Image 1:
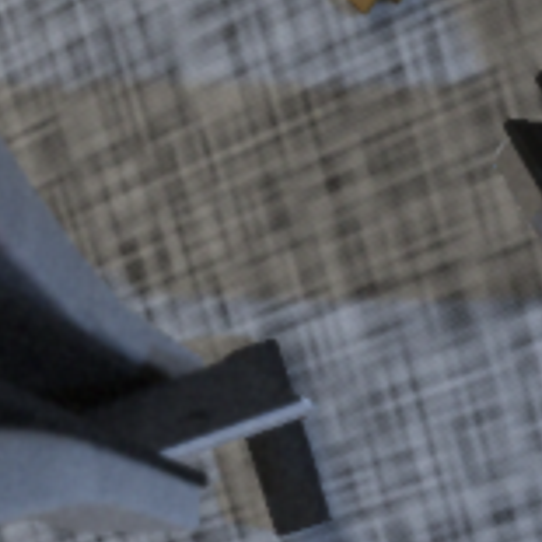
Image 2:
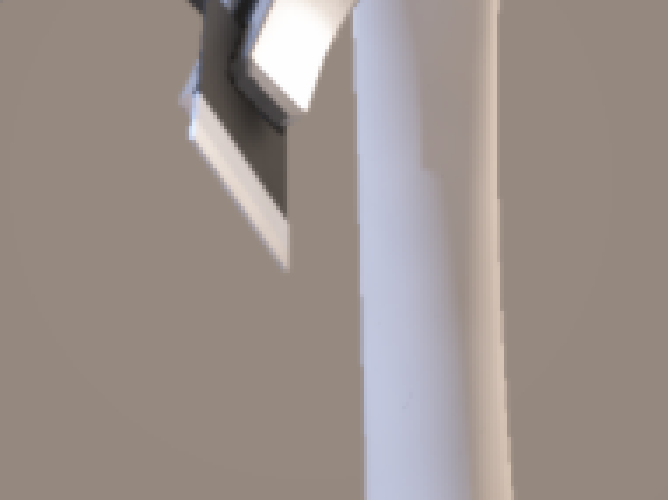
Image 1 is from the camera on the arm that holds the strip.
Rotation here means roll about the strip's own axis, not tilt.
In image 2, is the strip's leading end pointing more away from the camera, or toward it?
Toward
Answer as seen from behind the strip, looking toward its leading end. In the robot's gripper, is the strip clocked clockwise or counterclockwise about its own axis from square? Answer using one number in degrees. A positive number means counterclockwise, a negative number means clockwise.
17
